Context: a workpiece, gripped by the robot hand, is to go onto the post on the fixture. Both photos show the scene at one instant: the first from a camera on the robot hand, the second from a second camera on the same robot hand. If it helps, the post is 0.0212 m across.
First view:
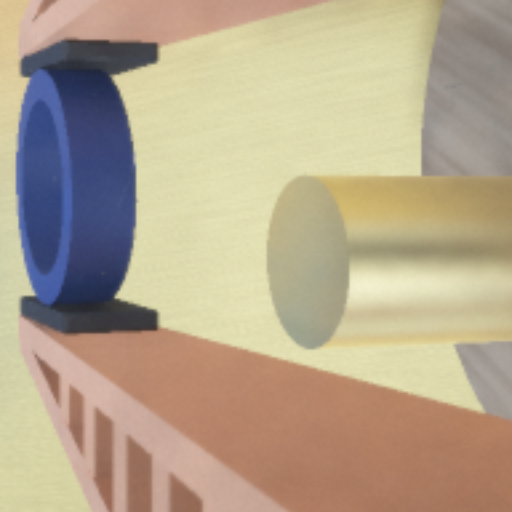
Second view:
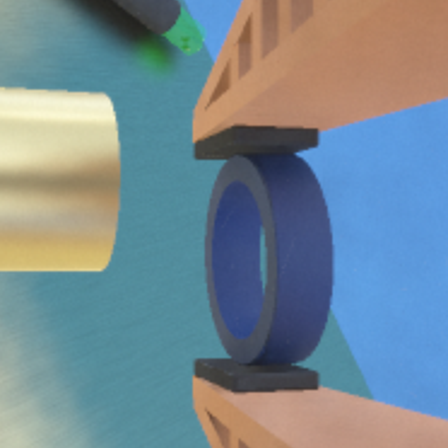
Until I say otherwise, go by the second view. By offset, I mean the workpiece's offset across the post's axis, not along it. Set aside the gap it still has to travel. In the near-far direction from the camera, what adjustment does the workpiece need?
Move it nearer the camera.
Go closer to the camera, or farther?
Closer.
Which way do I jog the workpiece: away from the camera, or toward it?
toward
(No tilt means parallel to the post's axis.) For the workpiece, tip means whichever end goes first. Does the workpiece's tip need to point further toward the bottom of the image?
No
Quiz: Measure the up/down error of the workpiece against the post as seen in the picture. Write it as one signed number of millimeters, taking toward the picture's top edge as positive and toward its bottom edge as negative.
-9.8 mm
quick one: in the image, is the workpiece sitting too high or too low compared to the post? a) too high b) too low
b
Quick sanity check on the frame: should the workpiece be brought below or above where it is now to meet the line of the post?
Above
